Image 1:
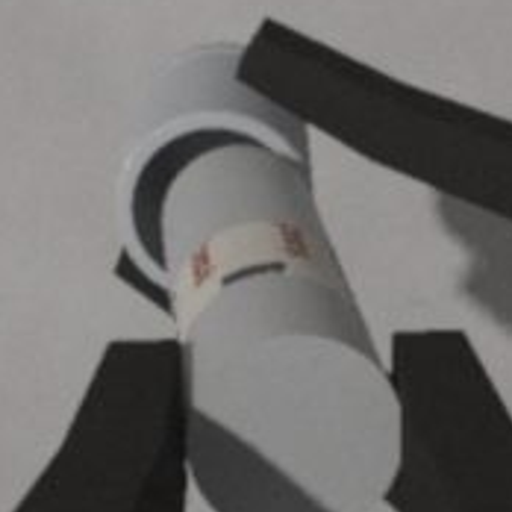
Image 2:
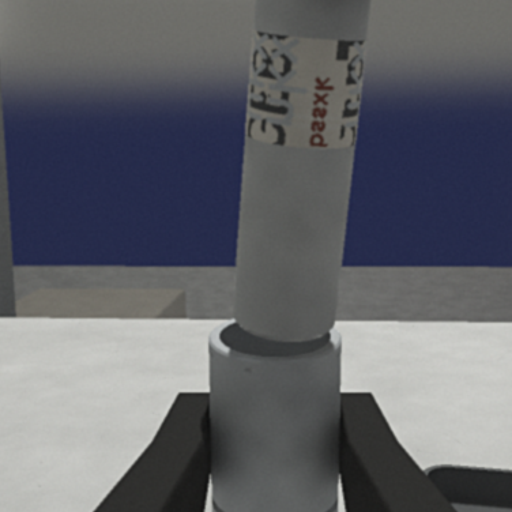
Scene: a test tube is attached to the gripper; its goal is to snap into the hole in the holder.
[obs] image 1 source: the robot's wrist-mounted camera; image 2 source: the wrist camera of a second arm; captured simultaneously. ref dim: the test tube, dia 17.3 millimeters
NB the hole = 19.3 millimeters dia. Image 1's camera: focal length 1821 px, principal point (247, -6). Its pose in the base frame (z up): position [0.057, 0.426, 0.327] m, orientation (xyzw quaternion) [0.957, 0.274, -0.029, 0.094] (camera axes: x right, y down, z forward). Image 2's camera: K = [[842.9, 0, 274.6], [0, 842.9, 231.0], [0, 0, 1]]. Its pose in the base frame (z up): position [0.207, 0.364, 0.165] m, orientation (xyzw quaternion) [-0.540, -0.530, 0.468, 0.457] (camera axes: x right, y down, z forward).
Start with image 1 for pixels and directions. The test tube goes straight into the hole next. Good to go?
Not yet. Swing the test tube's tail end 5 degrees left and 3 degrees away from the camera, pivoting on its tip. Move the test tube 2.7 mm left. Then push it straight in.
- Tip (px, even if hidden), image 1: (238, 217)
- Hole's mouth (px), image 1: (214, 208)
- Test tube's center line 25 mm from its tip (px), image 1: (256, 287)
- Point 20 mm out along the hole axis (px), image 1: (210, 269)
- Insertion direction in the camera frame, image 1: [0.01, -0.20, 0.98]
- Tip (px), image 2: (283, 322)
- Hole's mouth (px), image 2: (275, 335)
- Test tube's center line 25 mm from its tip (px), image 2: (296, 178)
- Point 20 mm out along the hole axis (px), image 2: (275, 222)
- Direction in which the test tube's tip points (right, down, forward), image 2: [-0.08, 0.95, 0.29]
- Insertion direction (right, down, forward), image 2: [0.00, 0.97, 0.25]
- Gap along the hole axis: 3.2 mm
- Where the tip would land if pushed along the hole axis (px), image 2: (283, 340)
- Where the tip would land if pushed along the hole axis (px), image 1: (238, 208)
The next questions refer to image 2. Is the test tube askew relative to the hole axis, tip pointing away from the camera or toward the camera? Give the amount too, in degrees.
3 degrees away
